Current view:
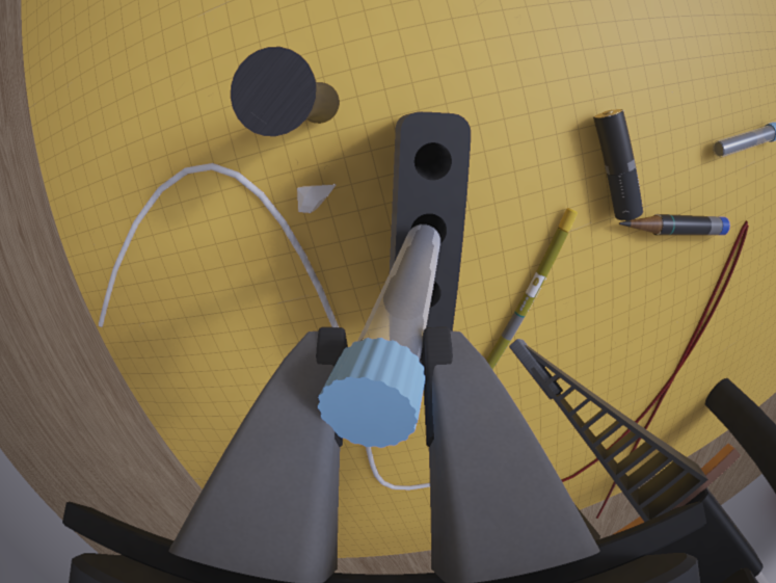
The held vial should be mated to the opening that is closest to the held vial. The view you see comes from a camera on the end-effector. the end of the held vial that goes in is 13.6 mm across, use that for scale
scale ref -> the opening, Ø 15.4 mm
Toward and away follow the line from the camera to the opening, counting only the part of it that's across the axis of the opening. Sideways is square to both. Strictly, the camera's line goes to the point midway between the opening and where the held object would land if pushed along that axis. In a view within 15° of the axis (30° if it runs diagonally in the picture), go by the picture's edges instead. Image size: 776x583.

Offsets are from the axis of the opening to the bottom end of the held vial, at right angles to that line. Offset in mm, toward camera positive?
-0.9 mm

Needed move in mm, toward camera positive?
0.9 mm

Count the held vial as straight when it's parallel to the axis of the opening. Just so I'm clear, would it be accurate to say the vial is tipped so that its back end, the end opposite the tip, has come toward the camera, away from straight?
Yes

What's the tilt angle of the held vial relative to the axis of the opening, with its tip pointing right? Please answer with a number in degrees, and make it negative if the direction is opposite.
10

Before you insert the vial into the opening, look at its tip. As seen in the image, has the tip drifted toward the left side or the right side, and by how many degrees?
The right side, 10 degrees

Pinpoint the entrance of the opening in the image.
[428, 231]

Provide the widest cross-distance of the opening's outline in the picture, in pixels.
37 px

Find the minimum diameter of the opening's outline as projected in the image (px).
35 px

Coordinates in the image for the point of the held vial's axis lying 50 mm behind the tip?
[406, 294]

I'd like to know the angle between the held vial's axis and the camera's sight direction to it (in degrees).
18°

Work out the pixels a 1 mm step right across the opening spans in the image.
2.4

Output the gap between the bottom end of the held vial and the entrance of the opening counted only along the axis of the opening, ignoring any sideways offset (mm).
6.1 mm

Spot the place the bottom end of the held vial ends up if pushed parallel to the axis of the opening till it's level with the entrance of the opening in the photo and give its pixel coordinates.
[421, 235]

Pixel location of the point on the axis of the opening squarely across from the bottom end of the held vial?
[430, 235]

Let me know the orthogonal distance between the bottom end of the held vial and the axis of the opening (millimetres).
3.4 mm
